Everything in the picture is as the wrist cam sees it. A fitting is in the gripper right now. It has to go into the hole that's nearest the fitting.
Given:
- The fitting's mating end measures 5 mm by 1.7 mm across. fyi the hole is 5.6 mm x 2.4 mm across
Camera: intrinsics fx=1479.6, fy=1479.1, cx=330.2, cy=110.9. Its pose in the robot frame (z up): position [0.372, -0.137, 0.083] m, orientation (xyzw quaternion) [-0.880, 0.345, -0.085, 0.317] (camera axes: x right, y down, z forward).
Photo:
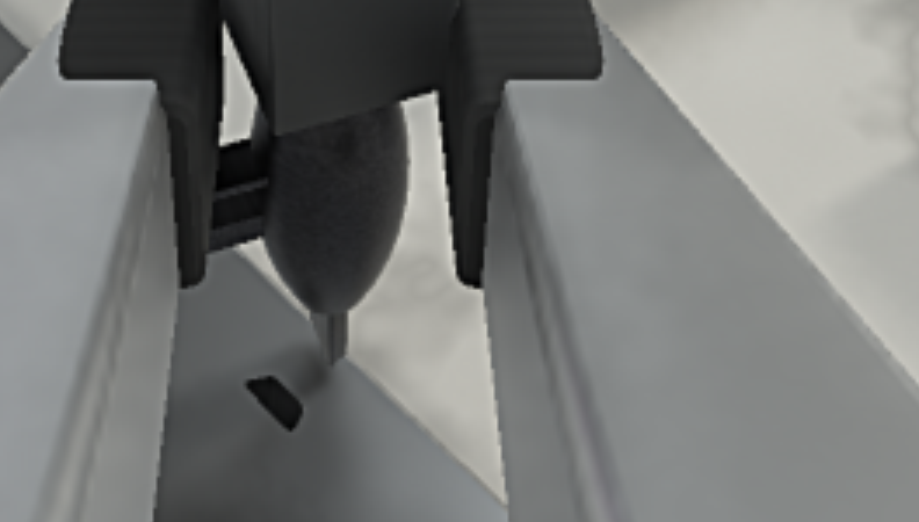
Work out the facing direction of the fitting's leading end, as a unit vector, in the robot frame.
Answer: [-0.08, 0.02, -1.00]
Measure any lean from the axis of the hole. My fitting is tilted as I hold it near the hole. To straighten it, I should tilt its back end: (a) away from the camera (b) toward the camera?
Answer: a
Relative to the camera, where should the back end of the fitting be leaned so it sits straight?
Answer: Away from the camera
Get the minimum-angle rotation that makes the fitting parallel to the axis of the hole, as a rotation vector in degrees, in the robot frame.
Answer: [-1, 4, 0]
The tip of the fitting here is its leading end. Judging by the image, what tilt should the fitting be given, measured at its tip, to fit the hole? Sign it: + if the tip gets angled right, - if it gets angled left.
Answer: -2°
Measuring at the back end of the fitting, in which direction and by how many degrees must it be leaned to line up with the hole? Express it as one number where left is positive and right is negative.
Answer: -2°
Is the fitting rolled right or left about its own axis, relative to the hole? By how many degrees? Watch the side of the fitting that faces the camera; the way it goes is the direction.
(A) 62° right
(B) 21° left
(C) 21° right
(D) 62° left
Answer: B
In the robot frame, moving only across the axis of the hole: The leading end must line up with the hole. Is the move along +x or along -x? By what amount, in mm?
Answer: -x, 6 mm
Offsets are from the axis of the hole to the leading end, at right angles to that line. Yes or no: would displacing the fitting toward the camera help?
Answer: Yes
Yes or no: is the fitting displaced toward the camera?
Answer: No
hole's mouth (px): [277, 399]
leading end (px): [329, 338]
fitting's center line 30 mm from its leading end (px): [329, 83]
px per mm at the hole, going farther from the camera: 11.2
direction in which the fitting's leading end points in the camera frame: [0.00, 0.65, 0.76]
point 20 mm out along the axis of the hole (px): [282, 235]
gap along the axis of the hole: 2 mm
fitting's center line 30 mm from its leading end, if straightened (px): [349, 62]
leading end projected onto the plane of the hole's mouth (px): [328, 354]
